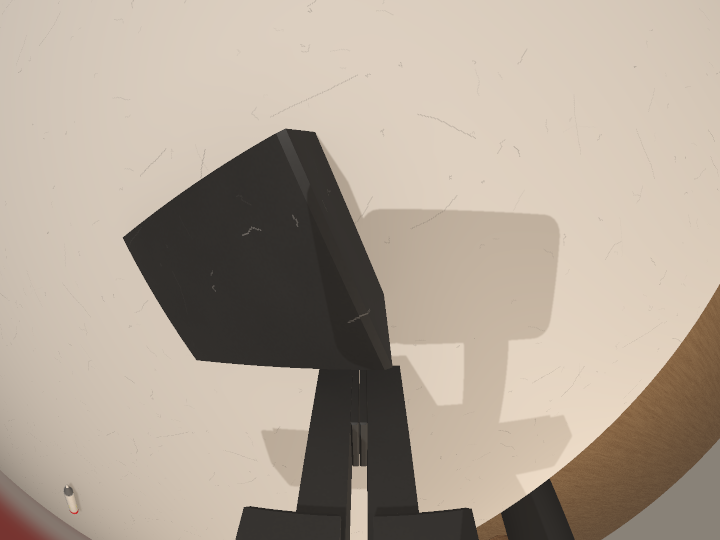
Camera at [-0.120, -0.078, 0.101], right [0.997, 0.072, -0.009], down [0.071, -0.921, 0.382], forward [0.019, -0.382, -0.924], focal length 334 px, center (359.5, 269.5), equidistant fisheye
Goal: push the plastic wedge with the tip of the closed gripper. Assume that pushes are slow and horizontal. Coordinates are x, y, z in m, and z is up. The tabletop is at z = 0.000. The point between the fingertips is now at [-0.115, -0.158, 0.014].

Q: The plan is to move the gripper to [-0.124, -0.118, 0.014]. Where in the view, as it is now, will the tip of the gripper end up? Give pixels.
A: [340, 279]

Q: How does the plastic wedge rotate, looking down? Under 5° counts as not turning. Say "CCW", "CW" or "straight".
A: CCW

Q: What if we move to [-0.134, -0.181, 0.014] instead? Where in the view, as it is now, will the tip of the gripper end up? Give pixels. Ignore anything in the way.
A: [309, 425]
